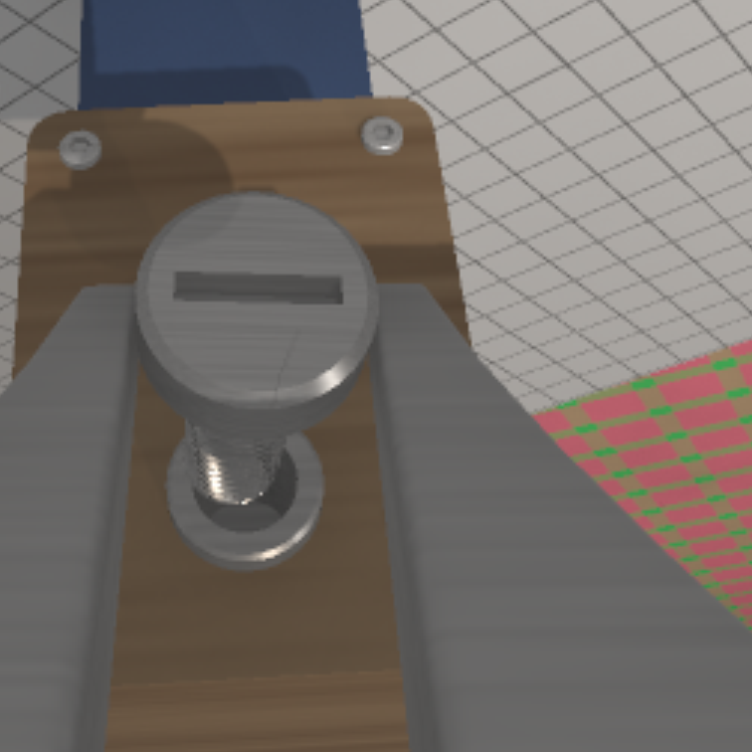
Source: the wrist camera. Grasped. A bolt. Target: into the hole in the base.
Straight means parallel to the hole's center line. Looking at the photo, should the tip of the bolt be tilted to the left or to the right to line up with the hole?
To the right.
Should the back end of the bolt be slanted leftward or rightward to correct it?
It should be slanted leftward.
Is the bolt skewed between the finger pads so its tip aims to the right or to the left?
left
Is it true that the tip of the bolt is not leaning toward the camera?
Yes
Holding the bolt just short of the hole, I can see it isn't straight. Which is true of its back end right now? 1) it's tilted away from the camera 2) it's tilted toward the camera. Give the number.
2
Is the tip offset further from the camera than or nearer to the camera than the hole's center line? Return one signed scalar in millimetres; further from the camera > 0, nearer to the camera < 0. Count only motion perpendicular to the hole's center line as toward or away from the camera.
1.2
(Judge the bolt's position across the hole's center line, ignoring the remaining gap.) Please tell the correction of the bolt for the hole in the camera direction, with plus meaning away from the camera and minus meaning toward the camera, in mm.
-1.2 mm
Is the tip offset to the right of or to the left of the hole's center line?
left
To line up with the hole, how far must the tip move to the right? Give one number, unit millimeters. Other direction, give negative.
1.1
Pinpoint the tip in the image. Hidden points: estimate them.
(231, 459)
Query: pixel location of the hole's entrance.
(244, 480)
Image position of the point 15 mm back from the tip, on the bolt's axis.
(243, 385)
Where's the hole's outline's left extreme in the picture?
(192, 482)
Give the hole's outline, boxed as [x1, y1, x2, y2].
[192, 430, 297, 532]
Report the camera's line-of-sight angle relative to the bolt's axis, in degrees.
20
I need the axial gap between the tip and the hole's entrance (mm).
1.6
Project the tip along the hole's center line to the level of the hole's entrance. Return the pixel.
(231, 467)
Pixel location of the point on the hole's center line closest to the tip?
(244, 473)
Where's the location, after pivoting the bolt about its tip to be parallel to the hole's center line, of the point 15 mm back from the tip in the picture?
(227, 380)
